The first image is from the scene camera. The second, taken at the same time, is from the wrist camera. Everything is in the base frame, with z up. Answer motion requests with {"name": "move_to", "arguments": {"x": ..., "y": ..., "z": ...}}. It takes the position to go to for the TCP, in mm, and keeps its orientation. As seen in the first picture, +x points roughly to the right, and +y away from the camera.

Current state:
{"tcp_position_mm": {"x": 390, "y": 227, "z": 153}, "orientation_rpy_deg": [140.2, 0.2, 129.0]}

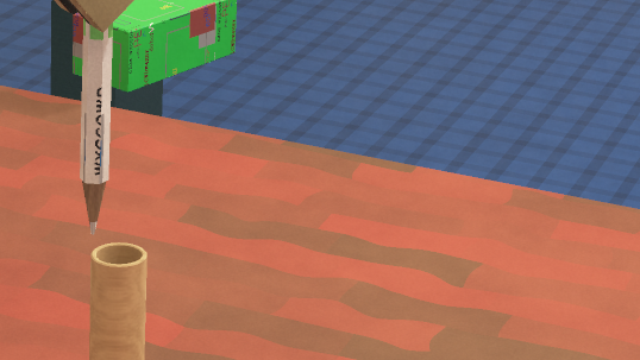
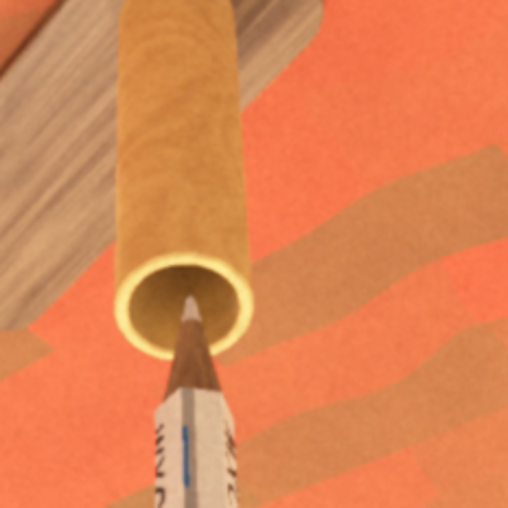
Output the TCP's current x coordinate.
390
